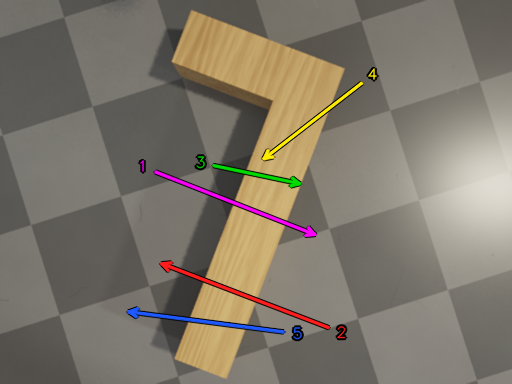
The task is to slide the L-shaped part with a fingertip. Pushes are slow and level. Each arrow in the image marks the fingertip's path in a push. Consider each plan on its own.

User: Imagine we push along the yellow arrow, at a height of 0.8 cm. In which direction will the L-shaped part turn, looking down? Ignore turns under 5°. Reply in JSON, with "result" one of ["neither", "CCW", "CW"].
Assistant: {"result": "CCW"}

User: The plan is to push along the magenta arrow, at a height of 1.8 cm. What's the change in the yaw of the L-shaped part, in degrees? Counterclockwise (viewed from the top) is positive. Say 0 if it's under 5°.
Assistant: 23
